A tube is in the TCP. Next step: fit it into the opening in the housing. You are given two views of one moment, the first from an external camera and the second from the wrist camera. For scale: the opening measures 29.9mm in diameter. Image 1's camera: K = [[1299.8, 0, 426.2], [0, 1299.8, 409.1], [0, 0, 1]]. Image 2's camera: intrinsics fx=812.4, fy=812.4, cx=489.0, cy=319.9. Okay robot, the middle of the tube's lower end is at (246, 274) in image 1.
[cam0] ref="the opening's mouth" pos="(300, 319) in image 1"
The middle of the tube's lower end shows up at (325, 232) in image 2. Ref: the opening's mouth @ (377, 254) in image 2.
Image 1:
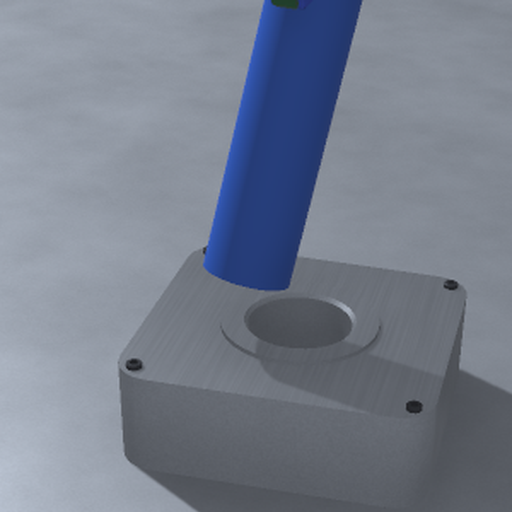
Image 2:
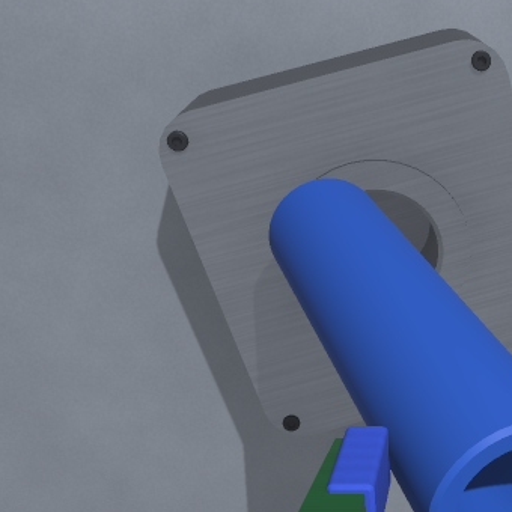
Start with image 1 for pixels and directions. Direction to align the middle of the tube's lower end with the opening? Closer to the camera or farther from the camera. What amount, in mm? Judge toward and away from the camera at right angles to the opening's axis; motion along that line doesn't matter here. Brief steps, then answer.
Image 1: tip at (246, 274), opening at (300, 319)
Image 2: tip at (325, 232), opening at (377, 254)
Let g be the gap along the axis, d the offset away from image 1's camera, and s the offset to the right in image 1
s ≈ -15.2 mm
In image 1 it looks 11.8 mm out along the axis: 0.87 g + 0.5 d + 0.01 s = 11.8
In image 2 it looks -10.6 mm across the axis (right is positive): 0.9 d + 0.44 s = -10.6
Solving: g = 16.2 mm, d = -4.3 mm
Answer: Farther, 4.3 mm
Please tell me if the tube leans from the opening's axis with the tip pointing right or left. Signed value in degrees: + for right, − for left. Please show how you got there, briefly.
Tip at (246, 274)
50 mm back along its center line: (290, 96)
If it were straight, that would be at (246, 100)
The difference has a component of 43.2 px right
At about 3.9 px/mm, that's 43.2 / 3.9 = 11.1 mm
Its rear end leans asin(11.1 / 50) = 13° that way, so its tip points left
Answer: -13
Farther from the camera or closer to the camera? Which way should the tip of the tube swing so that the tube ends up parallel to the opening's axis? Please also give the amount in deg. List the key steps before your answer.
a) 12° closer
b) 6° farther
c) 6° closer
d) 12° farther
If it were straight, the tube would be seen about 62° from end-on
It's seen about 74° from end-on
Its rear end leans 74 - 62 = 12° farther from the camera, so its tip points closer to the camera
Answer: d
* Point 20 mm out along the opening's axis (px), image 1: (302, 257)
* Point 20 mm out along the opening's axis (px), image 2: (379, 284)
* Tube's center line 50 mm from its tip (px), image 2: (405, 345)
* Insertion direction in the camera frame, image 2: [-0.15, -0.41, 0.90]
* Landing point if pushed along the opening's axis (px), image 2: (327, 210)
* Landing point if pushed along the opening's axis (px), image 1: (246, 326)
